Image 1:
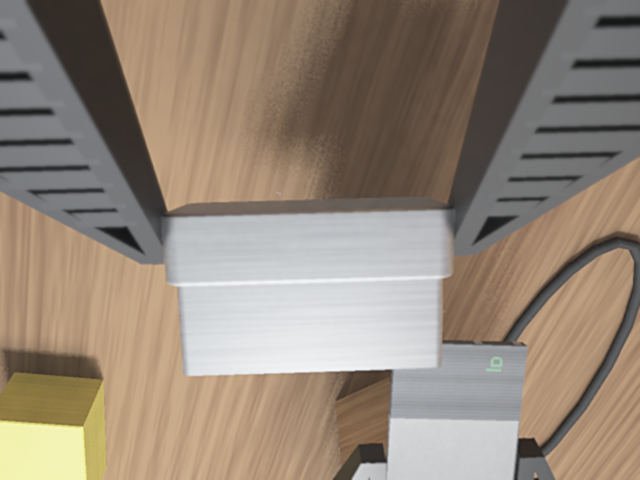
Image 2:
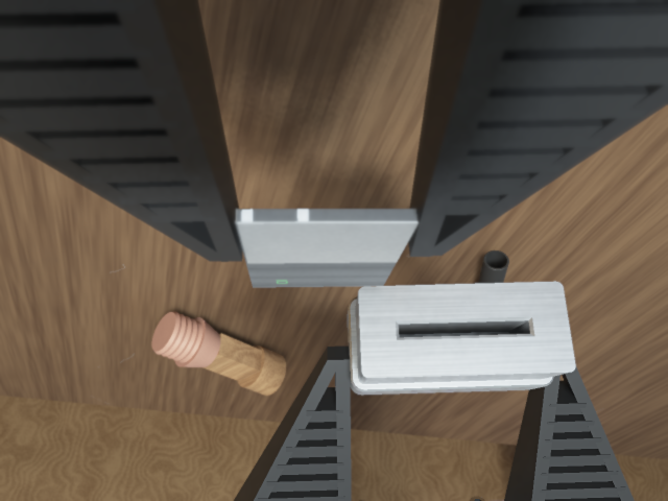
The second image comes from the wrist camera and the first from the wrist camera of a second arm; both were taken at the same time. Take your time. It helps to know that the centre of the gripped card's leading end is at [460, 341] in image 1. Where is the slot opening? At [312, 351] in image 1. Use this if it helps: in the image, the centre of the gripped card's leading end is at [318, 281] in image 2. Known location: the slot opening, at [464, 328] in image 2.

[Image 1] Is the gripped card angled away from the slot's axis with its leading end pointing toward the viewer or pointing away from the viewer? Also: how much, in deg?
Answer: 0°
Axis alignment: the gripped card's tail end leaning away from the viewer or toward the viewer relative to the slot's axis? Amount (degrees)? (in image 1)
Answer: 0°
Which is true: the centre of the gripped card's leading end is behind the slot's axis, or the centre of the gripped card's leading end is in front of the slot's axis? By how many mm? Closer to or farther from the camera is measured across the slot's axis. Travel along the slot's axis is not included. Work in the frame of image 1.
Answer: 13 mm behind
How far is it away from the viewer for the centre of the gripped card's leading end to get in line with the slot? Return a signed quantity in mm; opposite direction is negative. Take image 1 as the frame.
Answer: -13
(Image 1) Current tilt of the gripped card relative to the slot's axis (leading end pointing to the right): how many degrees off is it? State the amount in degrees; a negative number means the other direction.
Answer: 4
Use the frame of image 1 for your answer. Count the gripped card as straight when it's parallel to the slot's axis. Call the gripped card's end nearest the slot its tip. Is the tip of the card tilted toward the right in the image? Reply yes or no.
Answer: yes
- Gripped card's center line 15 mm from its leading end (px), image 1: [453, 418]
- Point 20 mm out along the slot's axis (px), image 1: [315, 464]
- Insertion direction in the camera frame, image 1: [-0.02, -0.99, -0.15]
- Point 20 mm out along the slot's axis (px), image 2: [495, 305]
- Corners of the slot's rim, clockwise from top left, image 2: [398, 323], [529, 319], [531, 333], [399, 337]
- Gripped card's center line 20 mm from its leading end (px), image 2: [323, 245]
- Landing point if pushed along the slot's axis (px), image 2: [318, 284]
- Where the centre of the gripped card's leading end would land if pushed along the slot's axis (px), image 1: [460, 328]
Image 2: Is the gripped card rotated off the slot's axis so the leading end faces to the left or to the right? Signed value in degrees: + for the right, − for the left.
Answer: -3
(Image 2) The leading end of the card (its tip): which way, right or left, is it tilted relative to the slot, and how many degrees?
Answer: Left, 3°
